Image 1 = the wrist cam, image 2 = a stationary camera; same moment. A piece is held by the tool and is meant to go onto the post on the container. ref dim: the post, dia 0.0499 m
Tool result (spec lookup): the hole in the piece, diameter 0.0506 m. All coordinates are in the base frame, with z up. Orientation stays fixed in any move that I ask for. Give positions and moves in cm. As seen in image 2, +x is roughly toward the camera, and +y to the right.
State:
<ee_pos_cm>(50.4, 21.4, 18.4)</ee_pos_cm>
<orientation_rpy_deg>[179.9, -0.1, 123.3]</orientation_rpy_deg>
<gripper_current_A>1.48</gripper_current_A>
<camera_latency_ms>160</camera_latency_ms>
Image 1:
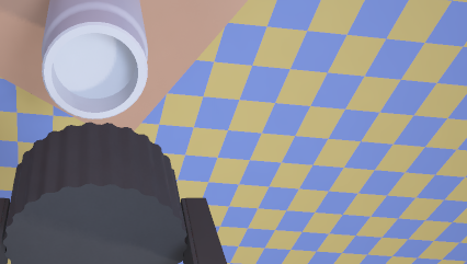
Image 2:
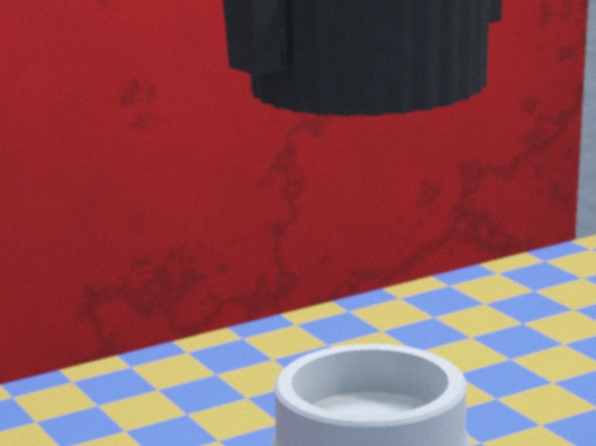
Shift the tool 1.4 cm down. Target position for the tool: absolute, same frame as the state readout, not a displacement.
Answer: (50.4, 21.4, 17.0)
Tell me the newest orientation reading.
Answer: [179.9, -0.1, 123.3]
